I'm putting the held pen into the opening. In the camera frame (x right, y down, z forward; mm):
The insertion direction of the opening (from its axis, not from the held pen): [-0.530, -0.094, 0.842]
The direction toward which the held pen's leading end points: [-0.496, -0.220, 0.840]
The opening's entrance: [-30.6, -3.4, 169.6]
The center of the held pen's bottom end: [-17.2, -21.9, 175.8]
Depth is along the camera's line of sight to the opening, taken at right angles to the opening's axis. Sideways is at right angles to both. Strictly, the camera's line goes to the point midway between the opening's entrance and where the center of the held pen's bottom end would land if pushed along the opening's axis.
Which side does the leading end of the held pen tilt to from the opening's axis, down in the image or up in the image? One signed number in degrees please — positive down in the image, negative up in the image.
-7
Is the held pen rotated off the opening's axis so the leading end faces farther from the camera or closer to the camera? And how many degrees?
1° farther
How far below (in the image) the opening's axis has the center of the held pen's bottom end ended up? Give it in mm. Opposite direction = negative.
-19.1
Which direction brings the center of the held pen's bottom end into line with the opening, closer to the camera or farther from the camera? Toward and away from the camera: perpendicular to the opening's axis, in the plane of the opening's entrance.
Closer
